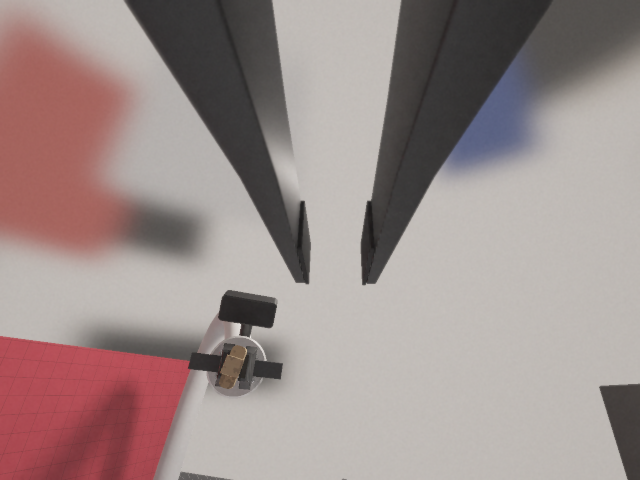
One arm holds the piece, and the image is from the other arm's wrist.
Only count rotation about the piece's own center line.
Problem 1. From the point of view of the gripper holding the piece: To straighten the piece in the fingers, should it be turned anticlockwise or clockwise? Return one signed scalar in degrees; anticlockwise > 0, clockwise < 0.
-11
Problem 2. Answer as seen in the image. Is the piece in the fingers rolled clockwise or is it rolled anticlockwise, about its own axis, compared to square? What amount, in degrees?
Clockwise, 11°
